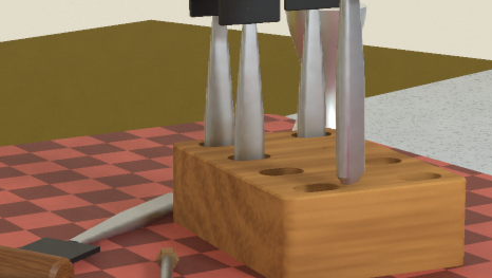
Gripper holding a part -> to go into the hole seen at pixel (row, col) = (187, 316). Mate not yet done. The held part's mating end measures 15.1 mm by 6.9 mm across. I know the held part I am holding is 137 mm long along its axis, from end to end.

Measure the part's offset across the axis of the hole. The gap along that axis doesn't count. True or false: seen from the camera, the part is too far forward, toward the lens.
True
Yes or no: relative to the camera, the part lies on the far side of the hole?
No
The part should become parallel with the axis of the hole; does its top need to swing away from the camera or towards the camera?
Away
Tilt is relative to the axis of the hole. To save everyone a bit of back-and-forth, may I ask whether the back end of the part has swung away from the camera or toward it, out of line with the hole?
Toward
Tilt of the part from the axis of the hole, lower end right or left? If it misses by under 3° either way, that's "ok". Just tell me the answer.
ok
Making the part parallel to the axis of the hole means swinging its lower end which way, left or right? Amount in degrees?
Left, 1°
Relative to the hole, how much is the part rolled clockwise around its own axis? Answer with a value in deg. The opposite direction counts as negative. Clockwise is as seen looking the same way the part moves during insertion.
-24
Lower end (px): (350, 182)
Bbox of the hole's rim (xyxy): [293, 183, 340, 192]
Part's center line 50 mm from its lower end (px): (349, 66)
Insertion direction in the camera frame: [0.02, 0.98, 0.18]
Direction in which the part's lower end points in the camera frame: [0.05, 0.97, 0.25]
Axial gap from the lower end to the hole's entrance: 3.6 mm
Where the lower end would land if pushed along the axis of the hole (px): (350, 190)
